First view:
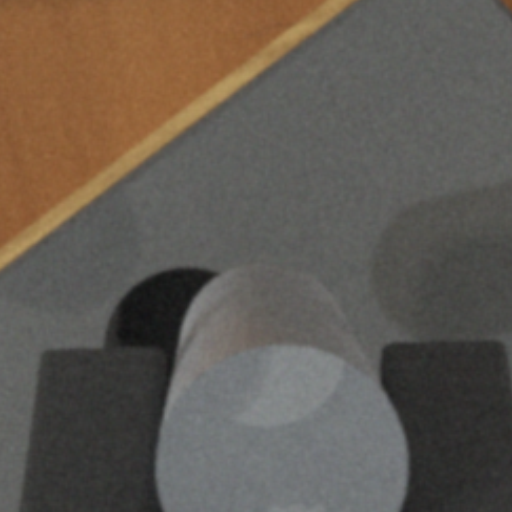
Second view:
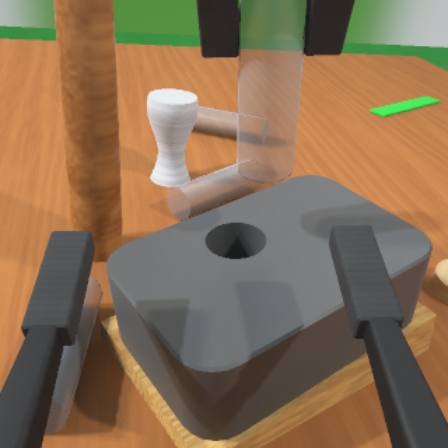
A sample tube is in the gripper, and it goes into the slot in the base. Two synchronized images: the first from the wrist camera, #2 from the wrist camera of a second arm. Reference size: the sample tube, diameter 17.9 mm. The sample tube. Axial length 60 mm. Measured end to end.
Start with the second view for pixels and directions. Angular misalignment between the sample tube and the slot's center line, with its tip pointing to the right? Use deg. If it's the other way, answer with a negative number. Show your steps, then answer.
Tip at [264, 170]
30 mm back along its center line: [269, 75]
If it were straight, that would be at [268, 76]
The difference has a component of 1.9 px to the right
At about 3.55 px/mm, that's 1.9 / 3.55 = 0.5 mm
Its tail end leans asin(0.5 / 30) = 1° that way, so its tip points to the left
Answer: -1

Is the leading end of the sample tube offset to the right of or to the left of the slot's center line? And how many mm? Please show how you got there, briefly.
Tip at [264, 170], slot at [235, 239]
Gap along the axis ≈ 23.5 mm
Pushed straight in, it lands at [262, 231]
Its miss has a component of 26.8 px to the right
Scale that way ≈ 2.93 px/mm
Offset = 26.8 / 2.93 = 9.1 mm
Answer: 9.1 mm right

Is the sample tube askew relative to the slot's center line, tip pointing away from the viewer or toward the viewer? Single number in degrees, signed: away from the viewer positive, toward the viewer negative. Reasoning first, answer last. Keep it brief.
Tip at [264, 170]
30 mm back along its center line: [269, 75]
If it were straight, that would be at [268, 76]
The difference has a component of 1.1 px away from the viewer
At about 1.22 px/mm, that's 1.1 / 1.22 = 0.9 mm
Its tail end leans asin(0.9 / 30) = 2° that way, so its tip points toward the viewer
Answer: -2

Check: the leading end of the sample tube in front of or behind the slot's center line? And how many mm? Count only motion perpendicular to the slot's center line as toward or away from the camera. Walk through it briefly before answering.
Tip at [264, 170], slot at [235, 239]
Gap along the axis ≈ 23.5 mm
Pushed straight in, it lands at [262, 231]
Its miss has a component of 9.1 px away from the viewer
Scale that way ≈ 1.72 px/mm
Offset = 9.1 / 1.72 = 5.3 mm
Answer: 5.3 mm behind

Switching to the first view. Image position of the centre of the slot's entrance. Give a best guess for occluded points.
[188, 351]

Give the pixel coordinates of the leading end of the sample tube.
[264, 343]

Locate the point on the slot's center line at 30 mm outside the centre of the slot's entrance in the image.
[175, 403]

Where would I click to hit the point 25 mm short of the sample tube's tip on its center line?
[270, 383]

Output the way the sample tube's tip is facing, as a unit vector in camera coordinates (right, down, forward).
[-0.05, -0.19, 0.98]

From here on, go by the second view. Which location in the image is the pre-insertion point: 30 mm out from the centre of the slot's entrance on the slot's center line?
[235, 160]

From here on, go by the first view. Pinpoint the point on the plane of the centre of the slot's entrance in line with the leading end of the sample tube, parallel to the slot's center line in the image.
[263, 309]

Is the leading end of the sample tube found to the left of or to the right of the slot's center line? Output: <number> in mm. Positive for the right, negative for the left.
9.3

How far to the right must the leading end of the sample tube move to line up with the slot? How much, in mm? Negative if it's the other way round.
-9.3
